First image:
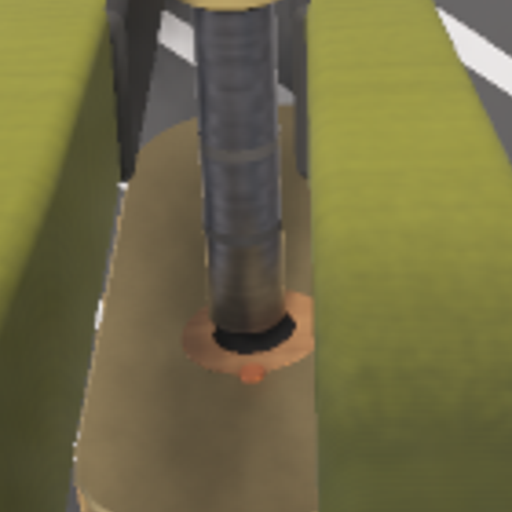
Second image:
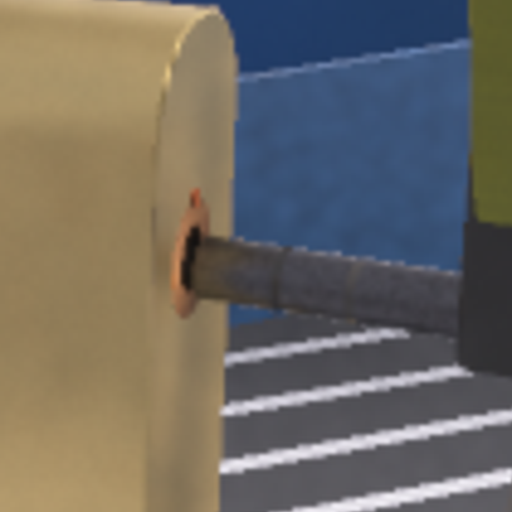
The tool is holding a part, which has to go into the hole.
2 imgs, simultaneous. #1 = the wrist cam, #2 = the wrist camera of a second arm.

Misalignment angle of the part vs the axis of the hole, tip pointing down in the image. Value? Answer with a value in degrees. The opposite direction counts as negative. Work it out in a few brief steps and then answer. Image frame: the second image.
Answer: Tip at (196, 265)
20 mm back along its center line: (390, 295)
If it were straight, that would be at (396, 291)
The difference has a component of 5.1 px down in the image
At about 10.44 px/mm, that's 5.1 / 10.44 = 0.5 mm
Its rear end leans asin(0.5 / 20) = 1° that way, so its tip points up in the image
Answer: -1

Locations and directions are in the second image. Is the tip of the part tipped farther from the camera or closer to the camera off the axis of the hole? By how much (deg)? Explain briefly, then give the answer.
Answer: Tip at (196, 265)
20 mm back along its center line: (390, 295)
If it were straight, that would be at (396, 291)
The difference has a component of 4.3 px closer to the camera
At about 2.2 px/mm, that's 4.3 / 2.2 = 2.0 mm
Its rear end leans asin(2.0 / 20) = 6° that way, so its tip points farther from the camera
Answer: 6° farther

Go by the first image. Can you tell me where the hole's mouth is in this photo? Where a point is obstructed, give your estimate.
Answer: (254, 330)

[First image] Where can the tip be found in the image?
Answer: (247, 320)

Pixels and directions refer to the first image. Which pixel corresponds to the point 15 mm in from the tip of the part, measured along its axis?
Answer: (240, 160)

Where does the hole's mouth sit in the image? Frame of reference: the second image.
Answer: (191, 258)

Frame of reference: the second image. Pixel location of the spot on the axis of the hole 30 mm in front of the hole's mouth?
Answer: (495, 297)

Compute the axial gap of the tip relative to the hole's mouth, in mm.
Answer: 0.4

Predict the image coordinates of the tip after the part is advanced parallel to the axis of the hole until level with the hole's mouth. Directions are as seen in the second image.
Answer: (192, 265)

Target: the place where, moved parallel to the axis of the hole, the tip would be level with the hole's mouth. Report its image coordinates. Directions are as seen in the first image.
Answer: (247, 324)
